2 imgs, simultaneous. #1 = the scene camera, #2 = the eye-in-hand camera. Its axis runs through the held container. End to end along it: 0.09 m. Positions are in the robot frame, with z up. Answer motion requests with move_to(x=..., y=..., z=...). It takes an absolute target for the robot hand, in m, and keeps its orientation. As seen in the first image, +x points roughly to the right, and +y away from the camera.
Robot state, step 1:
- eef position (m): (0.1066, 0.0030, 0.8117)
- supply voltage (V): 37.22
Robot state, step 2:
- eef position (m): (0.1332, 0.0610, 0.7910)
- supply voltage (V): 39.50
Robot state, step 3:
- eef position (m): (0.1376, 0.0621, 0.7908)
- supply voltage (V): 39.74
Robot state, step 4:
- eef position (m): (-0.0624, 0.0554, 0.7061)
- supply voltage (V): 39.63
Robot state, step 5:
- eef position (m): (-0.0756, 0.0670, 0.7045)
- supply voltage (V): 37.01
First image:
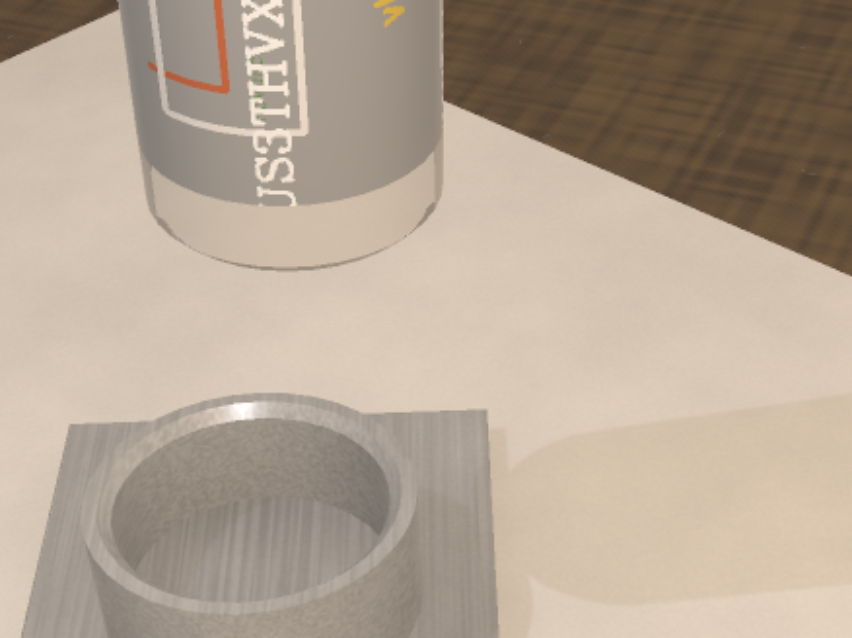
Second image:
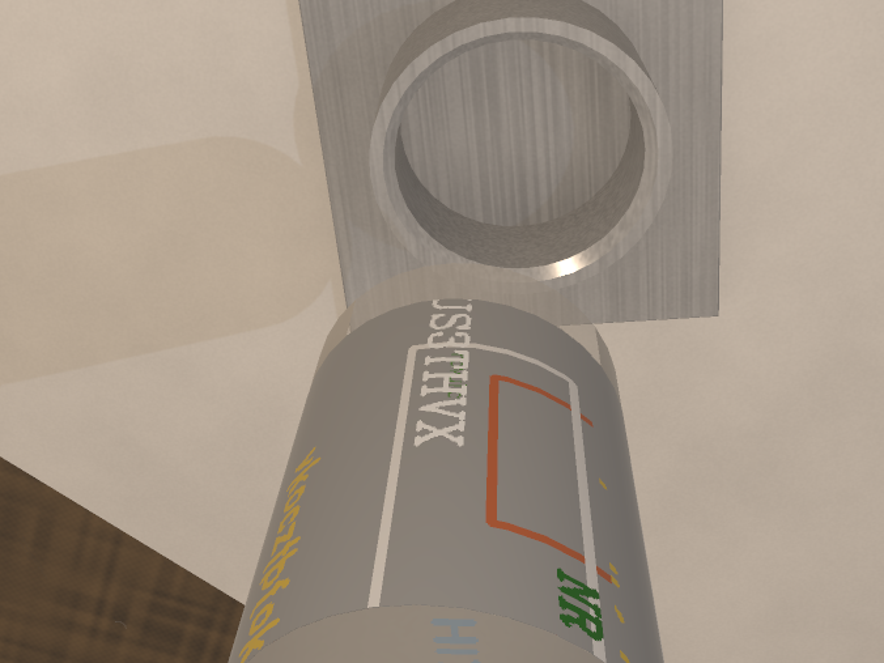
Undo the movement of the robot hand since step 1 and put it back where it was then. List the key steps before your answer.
Now at (-0.0756, 0.0670, 0.7045)
Move by (0.1822, -0.0640, 0.1072)
x: -0.0756 + 0.1822 = 0.1066
y: 0.0670 - 0.0640 = 0.0030
z: 0.7045 + 0.1072 = 0.8117
So: move_to(x=0.1066, y=0.0030, z=0.8117)
